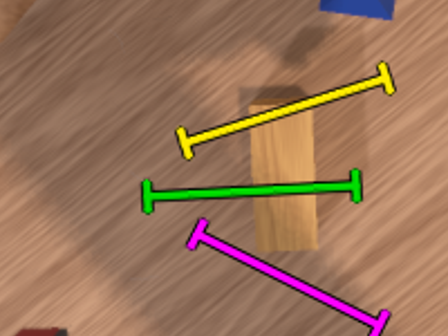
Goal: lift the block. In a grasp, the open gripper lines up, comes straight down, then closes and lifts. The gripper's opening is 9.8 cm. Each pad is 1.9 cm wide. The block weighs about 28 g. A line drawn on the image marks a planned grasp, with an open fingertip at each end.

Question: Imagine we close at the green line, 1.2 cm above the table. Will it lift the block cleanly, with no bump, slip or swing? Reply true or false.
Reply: true
